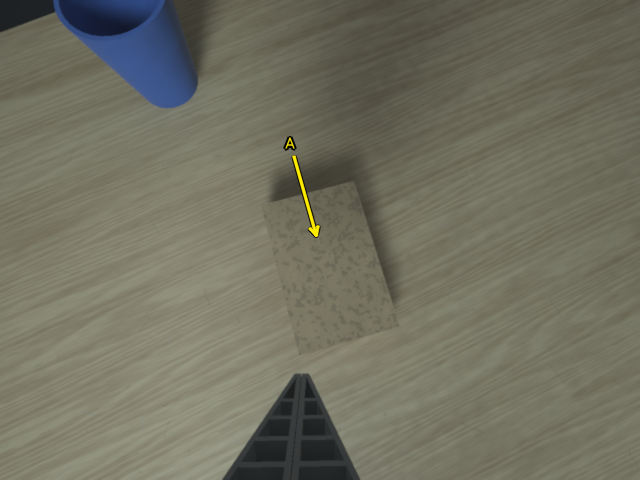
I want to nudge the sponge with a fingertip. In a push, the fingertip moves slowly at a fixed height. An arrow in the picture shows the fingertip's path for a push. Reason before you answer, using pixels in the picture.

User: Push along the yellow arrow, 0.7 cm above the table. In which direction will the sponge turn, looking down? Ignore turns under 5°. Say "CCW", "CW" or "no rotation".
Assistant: Center of mass: [327, 266]
Path: [294, 156] to [316, 235]
Looking along the push, its line passes 0.1 cm right of the center of mass.
That leaves almost no lever to turn it.
Answer: no rotation
